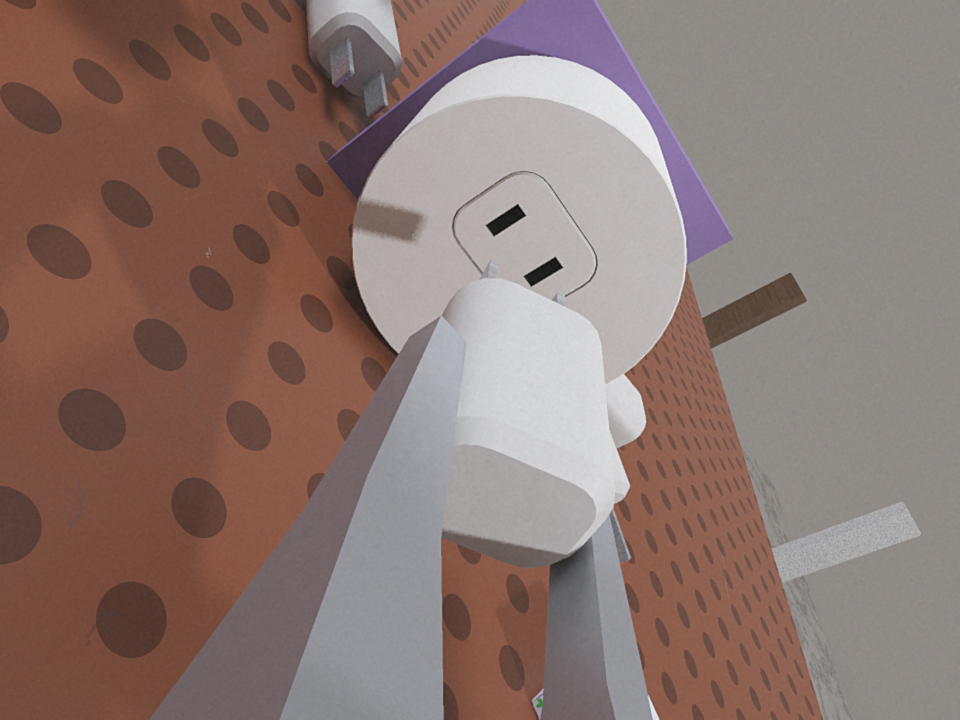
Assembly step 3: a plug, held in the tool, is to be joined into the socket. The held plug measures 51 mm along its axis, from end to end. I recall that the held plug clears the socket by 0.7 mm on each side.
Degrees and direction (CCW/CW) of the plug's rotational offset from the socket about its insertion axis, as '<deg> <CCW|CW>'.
27.2 CCW

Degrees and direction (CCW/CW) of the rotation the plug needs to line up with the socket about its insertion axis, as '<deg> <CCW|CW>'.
27.2 CW
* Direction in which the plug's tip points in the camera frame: [0.08, -0.58, 0.81]

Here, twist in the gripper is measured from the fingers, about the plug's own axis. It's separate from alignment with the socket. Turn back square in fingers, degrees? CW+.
+25.3°

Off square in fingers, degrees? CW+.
-25.3°
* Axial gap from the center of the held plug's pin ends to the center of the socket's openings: 18.2 mm
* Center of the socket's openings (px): [524, 246]
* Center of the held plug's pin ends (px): [519, 290]
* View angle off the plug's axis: 29.4 degrees
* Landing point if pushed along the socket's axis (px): [527, 248]

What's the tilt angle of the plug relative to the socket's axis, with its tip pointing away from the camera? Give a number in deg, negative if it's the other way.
-2.8

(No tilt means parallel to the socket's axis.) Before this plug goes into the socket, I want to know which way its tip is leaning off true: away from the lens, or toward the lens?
Toward the lens

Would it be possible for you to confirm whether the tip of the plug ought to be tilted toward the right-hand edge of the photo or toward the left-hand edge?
It ought to be tilted toward the right-hand edge.

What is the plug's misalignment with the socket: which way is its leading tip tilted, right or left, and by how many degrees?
Left, 2.7 degrees

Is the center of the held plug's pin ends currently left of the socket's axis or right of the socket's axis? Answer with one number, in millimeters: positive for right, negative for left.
+0.6
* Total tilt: 3.9 degrees
